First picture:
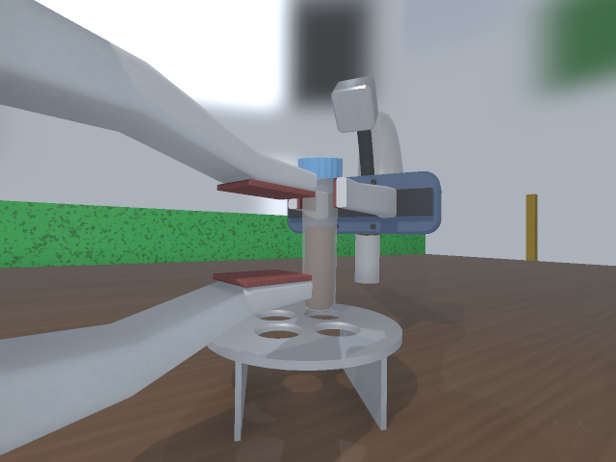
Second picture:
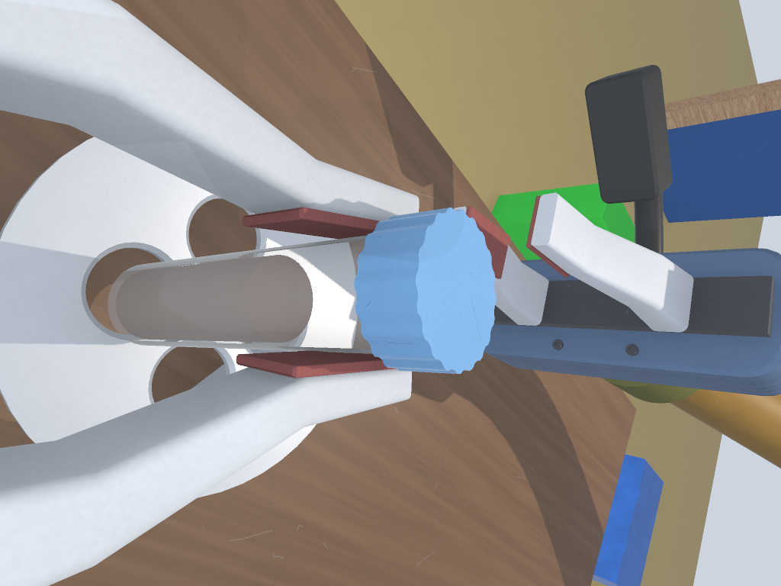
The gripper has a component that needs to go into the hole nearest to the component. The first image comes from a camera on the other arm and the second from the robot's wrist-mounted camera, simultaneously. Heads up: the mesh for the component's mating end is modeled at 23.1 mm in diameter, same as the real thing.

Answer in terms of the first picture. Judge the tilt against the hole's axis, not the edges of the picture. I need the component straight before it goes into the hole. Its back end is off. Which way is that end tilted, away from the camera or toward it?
Toward the camera.
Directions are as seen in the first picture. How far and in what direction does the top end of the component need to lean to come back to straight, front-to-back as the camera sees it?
10° away from the camera
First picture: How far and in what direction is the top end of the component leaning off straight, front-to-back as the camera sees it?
10° toward the camera
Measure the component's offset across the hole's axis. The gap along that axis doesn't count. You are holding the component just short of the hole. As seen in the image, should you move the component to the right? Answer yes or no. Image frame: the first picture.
Yes
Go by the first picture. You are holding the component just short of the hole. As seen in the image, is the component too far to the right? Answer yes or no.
No
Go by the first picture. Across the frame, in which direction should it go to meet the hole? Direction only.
right
